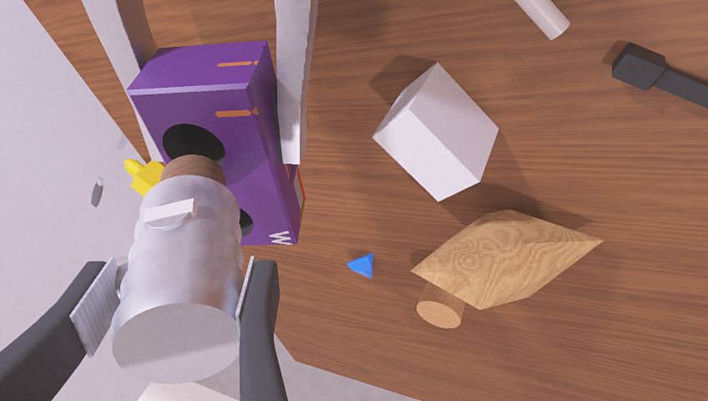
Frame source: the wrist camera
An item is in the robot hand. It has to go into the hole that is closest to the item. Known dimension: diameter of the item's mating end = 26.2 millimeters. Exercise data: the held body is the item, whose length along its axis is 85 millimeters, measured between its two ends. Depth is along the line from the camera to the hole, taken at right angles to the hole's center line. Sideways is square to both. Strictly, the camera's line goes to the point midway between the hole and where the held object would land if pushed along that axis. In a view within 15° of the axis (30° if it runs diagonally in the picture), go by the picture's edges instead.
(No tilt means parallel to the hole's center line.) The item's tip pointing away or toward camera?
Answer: away
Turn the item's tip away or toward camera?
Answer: toward
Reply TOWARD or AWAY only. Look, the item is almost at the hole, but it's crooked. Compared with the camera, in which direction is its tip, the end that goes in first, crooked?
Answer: AWAY
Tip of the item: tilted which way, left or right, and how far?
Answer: 9° to the left
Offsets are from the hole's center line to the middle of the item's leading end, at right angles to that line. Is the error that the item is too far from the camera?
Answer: Yes
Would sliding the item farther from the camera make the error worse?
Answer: Yes
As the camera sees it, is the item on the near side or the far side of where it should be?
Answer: the far side
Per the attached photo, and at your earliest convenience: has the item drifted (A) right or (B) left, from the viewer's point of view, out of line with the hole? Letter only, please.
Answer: A
